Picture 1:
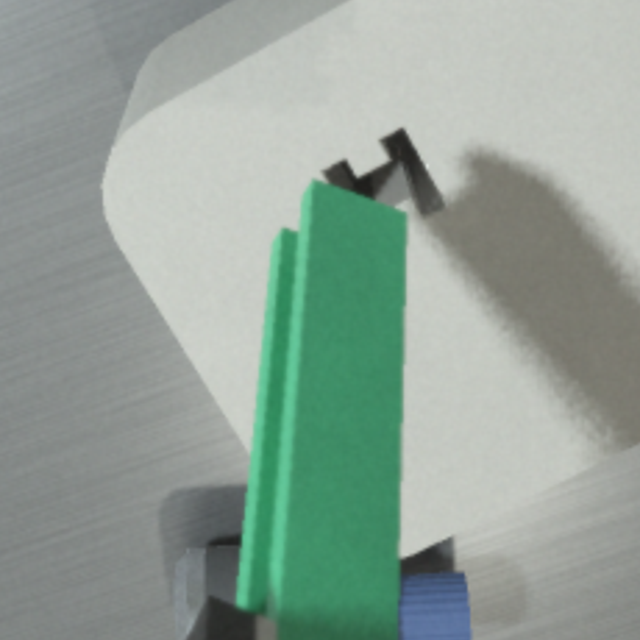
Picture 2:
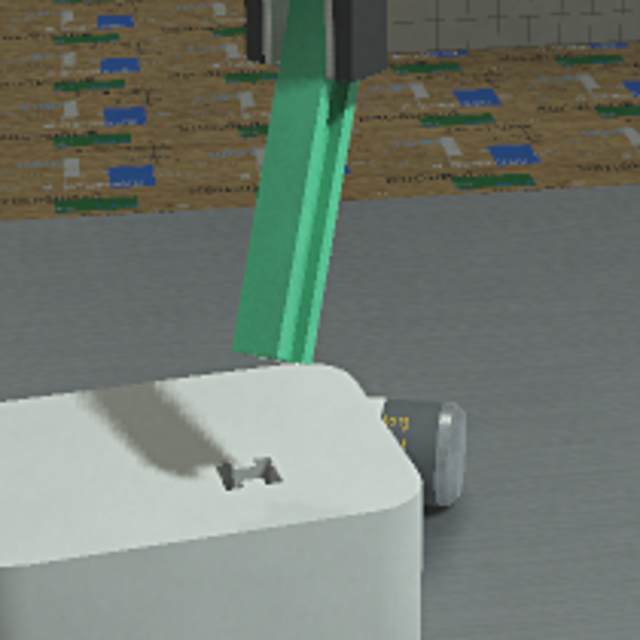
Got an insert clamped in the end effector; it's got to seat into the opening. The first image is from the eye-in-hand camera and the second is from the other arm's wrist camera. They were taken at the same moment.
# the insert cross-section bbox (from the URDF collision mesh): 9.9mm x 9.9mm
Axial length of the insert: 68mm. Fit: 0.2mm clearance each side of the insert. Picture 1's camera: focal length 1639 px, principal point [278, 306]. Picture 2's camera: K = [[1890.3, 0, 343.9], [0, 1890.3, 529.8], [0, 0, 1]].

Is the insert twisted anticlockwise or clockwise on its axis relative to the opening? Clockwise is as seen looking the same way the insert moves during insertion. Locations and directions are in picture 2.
anticlockwise

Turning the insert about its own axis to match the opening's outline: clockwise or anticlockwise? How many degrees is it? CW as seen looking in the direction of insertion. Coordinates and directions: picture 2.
clockwise, 36 deg

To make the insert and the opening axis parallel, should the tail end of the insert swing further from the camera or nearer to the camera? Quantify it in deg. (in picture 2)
nearer, 26 deg

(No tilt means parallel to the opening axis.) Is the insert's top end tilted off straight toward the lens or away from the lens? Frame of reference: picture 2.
Away from the lens, 26 degrees.

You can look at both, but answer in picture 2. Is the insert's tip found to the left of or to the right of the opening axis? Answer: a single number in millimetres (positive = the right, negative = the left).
4.9

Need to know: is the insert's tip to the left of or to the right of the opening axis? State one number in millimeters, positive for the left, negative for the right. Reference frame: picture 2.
-4.9

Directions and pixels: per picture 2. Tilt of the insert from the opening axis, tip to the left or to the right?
left

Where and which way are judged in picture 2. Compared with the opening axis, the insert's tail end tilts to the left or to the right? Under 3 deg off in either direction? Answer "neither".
right

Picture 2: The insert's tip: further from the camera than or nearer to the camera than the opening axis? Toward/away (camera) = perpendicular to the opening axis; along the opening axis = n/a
nearer

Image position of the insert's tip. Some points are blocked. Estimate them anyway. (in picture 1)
[338, 225]

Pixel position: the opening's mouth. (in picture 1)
[384, 188]

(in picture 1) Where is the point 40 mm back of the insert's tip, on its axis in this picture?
[316, 581]

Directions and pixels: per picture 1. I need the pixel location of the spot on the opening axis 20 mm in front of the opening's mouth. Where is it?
[398, 244]

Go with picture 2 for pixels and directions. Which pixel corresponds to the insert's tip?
[271, 358]

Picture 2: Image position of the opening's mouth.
[247, 472]

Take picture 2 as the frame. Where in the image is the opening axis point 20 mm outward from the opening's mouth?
[243, 371]

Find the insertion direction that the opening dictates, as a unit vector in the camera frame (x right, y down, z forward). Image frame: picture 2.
[0.01, 0.86, 0.50]

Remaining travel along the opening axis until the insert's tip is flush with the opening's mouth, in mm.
24.6 mm

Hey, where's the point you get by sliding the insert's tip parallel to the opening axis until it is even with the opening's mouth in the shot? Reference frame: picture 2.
[275, 485]

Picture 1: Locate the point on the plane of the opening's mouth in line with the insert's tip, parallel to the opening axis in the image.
[330, 158]
